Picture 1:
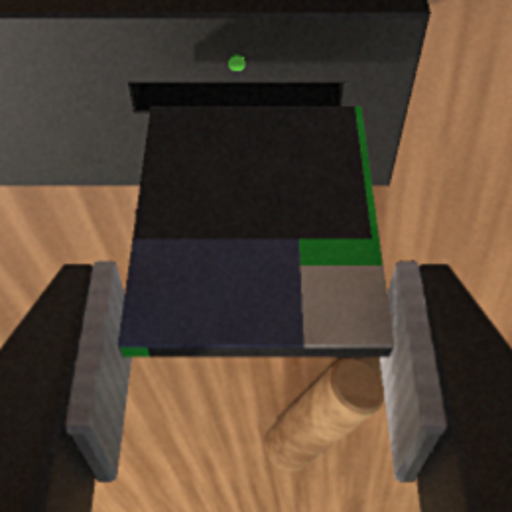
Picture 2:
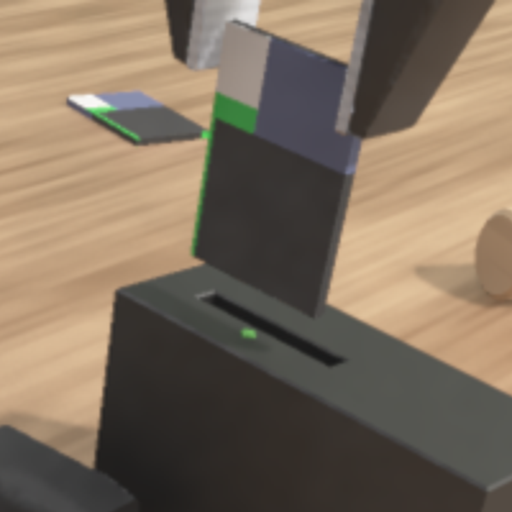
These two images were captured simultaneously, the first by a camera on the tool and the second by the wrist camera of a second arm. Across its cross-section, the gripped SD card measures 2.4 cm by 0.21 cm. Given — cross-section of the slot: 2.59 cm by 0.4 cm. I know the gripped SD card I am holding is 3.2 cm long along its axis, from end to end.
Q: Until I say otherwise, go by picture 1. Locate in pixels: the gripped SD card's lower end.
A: (255, 113)
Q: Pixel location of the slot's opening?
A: (237, 98)
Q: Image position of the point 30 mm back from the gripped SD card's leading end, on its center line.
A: (255, 333)
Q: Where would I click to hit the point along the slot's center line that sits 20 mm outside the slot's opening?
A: (235, 219)
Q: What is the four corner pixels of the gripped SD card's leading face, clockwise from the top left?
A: (150, 105), (361, 105), (358, 120), (153, 120)
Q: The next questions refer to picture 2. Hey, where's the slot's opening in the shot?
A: (270, 327)
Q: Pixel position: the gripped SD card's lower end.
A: (255, 285)
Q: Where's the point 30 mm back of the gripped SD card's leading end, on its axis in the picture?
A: (296, 63)
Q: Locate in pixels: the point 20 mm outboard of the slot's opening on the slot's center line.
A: (297, 190)
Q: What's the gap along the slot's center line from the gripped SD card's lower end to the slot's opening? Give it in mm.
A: 6.0 mm
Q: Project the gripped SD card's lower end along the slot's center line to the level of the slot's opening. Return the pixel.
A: (247, 325)
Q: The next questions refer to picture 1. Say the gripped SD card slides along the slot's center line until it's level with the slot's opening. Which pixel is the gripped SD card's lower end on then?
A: (255, 80)
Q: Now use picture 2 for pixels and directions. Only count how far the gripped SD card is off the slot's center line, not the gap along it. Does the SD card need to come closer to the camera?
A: No.
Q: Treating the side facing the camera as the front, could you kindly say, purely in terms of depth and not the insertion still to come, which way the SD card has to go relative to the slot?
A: Toward the back
